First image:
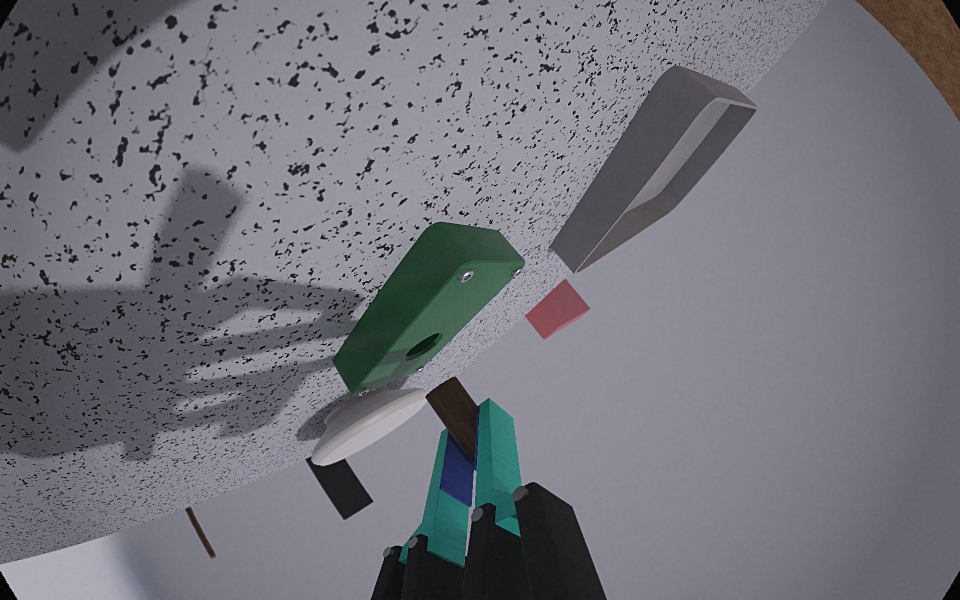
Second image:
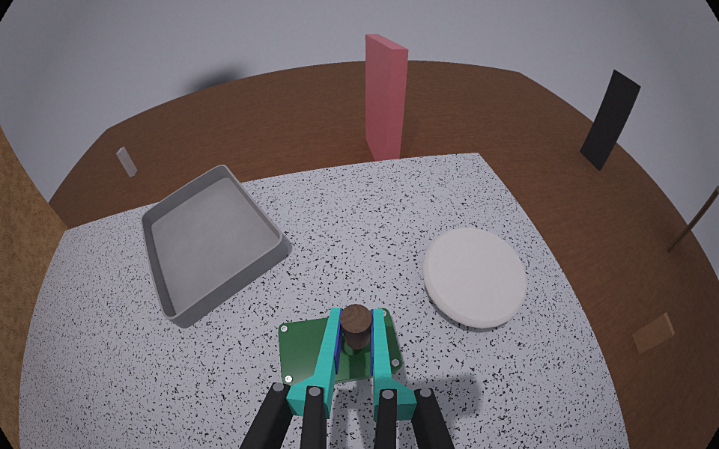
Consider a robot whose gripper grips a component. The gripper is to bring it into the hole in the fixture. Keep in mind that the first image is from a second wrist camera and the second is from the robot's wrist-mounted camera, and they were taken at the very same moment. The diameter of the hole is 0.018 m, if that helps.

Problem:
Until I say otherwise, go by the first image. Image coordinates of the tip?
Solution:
(440, 387)
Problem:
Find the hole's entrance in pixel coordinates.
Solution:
(424, 346)
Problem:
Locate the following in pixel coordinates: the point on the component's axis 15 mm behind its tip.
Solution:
(460, 415)
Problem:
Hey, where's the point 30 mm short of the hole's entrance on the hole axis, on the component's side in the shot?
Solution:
(463, 402)
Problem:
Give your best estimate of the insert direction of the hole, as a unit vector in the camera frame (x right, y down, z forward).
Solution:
[-0.59, -0.76, 0.26]
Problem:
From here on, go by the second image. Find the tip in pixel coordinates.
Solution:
(357, 337)
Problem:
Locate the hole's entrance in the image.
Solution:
(351, 342)
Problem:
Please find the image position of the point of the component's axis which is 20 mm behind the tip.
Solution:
(356, 329)
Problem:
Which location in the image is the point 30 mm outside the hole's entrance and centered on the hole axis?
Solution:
(349, 331)
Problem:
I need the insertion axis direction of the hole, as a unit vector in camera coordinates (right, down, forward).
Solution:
[0.01, 0.65, 0.76]
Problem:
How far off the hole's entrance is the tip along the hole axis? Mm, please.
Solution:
18.7 mm
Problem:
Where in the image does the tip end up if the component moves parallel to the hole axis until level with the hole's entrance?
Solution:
(357, 344)
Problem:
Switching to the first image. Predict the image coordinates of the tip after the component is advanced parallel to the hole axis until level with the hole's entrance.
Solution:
(416, 352)
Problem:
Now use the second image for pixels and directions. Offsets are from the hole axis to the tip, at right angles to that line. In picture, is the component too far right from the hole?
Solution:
Yes
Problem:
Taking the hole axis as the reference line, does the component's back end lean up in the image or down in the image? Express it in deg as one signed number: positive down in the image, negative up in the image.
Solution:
0
